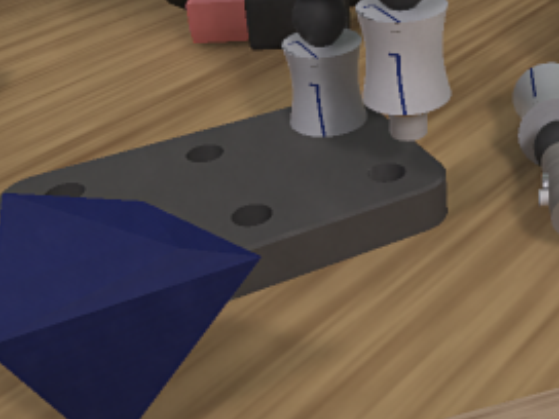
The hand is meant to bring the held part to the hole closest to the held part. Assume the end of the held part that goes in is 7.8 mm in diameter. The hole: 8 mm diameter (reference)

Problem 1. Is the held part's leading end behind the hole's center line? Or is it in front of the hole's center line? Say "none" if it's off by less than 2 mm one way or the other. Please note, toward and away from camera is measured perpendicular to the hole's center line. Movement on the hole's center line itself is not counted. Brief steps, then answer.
Tip at [409, 132], hole at [386, 172]
Gap along the axis ≈ 9.7 mm
Pushed straight in, it lands at [411, 173]
Its miss has a component of 3.1 px toward the viewer
Scale that way ≈ 2.43 px/mm
Offset = 3.1 / 2.43 = 1.3 mm
Answer: none
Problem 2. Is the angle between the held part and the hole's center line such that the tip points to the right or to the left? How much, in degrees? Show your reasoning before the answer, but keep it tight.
Tip at [409, 132]
20 mm back along its center line: [403, 42]
If it were straight, that would be at [404, 42]
The difference has a component of 0.2 px to the left
At about 5.09 px/mm, that's 0.2 / 5.09 = 0.0 mm
Its back end leans asin(0.0 / 20) = 0° that way
Answer: 0 deg
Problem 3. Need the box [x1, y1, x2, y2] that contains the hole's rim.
[367, 162, 405, 182]
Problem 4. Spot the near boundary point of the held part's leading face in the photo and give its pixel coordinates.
[409, 141]
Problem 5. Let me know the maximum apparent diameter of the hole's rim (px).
38 px
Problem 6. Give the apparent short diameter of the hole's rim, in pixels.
19 px
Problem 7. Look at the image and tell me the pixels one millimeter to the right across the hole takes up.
4.8
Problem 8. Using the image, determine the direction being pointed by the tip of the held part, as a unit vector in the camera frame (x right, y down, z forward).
[0.03, 0.92, 0.39]
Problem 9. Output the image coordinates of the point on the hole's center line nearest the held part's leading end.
[383, 131]
